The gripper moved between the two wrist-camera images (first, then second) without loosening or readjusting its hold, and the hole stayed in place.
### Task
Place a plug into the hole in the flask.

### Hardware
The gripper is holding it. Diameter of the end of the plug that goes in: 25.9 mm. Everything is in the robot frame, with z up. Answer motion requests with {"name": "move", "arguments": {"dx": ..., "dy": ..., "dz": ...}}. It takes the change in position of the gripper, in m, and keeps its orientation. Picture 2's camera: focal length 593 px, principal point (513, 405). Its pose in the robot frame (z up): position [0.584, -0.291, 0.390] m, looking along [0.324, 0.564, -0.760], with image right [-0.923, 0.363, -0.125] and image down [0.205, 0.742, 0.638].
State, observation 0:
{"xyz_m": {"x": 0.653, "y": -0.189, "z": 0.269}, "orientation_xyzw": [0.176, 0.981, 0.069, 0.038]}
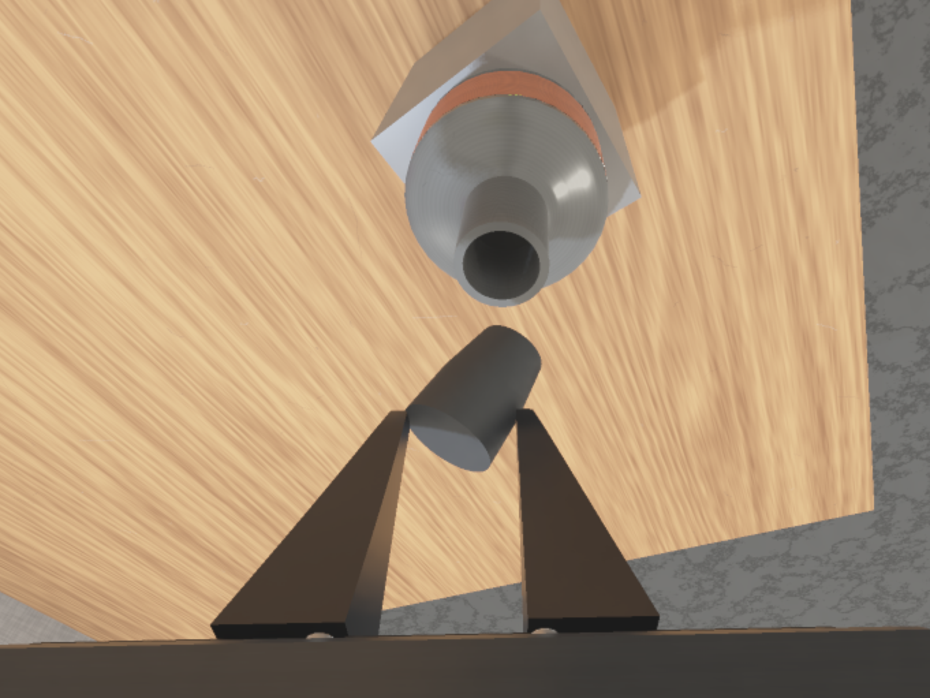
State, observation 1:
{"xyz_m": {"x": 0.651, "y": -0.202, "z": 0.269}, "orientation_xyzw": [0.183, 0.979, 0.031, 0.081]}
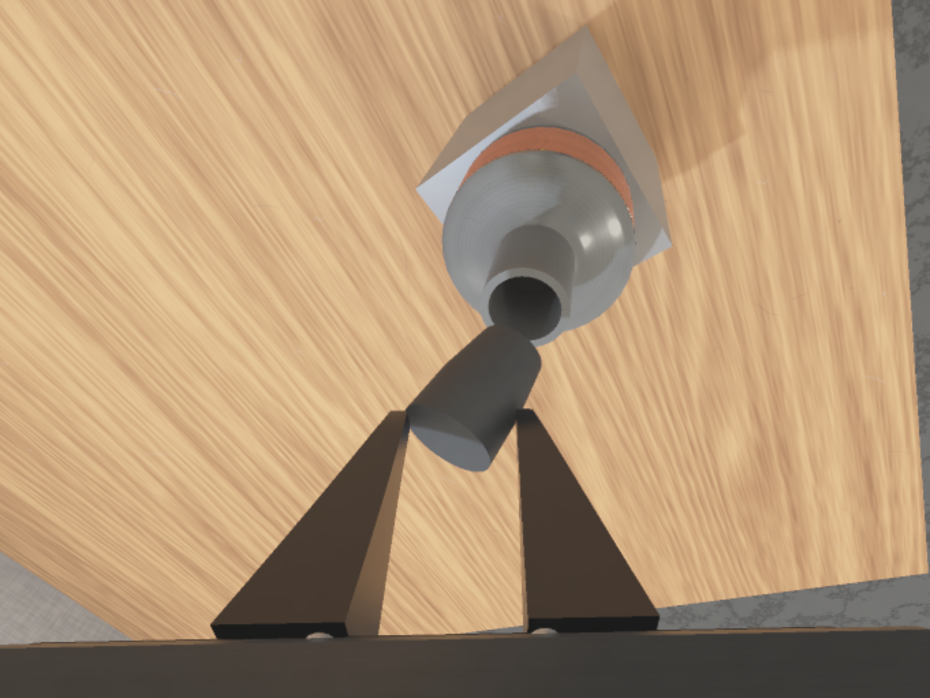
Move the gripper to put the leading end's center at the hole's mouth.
{"name": "move", "arguments": {"dx": 0.003, "dy": 0.008, "dz": -0.038}}
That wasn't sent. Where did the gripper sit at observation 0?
{"x": 0.653, "y": -0.189, "z": 0.269}
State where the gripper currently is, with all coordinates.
{"x": 0.651, "y": -0.202, "z": 0.269}
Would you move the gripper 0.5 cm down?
{"name": "move", "arguments": {"dx": 0.000, "dy": 0.000, "dz": -0.005}}
